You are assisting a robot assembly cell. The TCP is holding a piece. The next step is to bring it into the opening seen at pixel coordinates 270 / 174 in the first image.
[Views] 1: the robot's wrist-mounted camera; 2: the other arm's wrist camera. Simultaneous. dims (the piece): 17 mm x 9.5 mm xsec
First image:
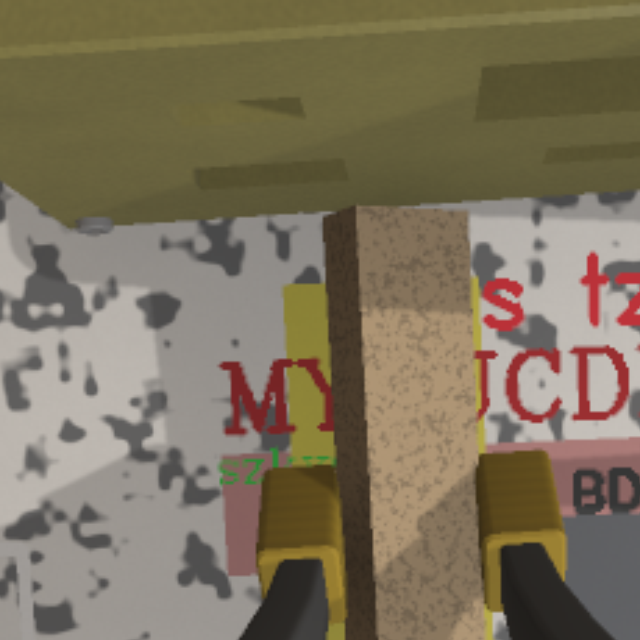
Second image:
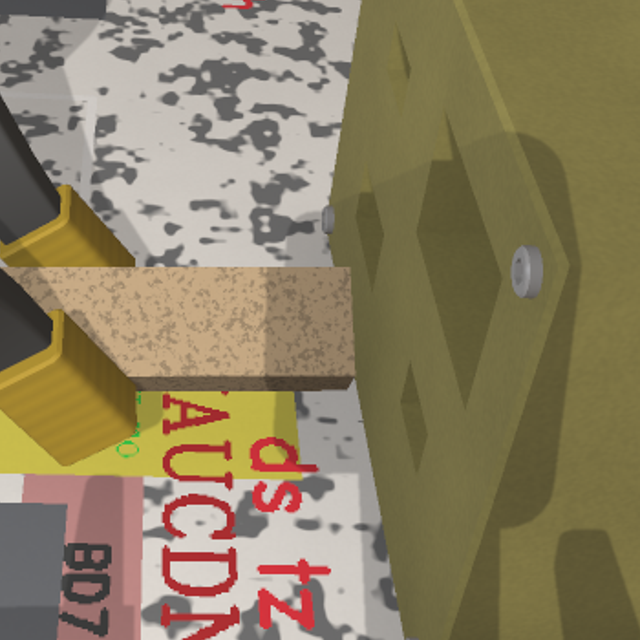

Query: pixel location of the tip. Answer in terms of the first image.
x=395, y=213
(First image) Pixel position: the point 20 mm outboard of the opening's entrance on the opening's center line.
x=282, y=334
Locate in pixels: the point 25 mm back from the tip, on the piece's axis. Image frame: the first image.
x=404, y=402
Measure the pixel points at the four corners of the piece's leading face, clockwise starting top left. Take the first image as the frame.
x=322, y=216, x=355, y=205, x=468, y=210, x=431, y=221
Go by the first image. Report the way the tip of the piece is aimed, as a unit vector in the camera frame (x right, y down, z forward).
[-0.04, -0.99, -0.13]
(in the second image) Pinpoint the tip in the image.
x=348, y=329
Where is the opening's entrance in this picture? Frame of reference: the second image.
x=369, y=225
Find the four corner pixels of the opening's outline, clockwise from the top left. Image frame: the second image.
x=365, y=159, x=384, y=234, x=372, y=293, x=355, y=217
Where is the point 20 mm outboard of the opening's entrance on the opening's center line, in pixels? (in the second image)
x=244, y=222
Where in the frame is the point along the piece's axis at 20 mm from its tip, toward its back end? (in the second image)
x=218, y=329
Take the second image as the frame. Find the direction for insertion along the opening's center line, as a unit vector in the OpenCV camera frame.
[0.99, 0.02, 0.10]
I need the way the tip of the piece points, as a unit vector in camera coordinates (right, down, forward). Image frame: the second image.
[1.00, 0.00, 0.05]
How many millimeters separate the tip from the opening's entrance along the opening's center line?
4.2 mm
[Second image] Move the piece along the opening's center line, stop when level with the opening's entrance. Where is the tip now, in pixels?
x=375, y=329
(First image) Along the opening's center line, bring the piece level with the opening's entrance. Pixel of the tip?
x=393, y=181
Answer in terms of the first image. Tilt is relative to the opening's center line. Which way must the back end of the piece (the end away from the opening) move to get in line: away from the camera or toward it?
Toward it
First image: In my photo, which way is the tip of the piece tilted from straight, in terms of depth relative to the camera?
Toward the camera
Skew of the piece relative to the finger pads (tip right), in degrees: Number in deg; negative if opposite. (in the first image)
+1
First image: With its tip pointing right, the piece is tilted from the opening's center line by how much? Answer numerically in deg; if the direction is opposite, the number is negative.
+1
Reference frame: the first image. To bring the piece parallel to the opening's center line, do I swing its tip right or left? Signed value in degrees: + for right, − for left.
-1
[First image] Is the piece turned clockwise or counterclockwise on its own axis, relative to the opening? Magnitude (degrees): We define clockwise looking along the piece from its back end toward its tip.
31 deg clockwise
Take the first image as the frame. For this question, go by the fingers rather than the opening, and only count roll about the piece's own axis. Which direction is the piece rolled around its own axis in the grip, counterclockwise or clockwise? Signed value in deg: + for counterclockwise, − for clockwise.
-31
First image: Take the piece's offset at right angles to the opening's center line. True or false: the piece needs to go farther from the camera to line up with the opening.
False
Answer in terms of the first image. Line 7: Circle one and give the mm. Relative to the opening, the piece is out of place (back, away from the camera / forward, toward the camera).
Back, away from the camera, 7.5 mm
